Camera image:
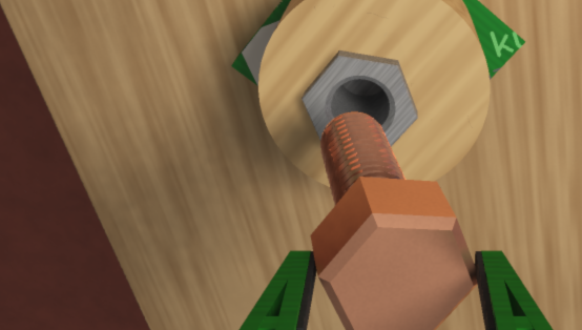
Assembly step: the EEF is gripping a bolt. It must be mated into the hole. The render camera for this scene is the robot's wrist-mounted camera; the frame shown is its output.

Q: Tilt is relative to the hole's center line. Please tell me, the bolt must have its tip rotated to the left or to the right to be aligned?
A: To the right.
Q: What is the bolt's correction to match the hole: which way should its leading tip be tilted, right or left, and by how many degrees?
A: Right, 12 degrees
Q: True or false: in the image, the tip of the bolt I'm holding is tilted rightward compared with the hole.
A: False
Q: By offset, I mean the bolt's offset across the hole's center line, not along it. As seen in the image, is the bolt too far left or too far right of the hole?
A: Too far left
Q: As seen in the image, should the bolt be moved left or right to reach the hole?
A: Right
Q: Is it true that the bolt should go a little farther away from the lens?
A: Yes
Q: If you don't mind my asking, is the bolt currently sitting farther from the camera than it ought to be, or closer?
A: closer
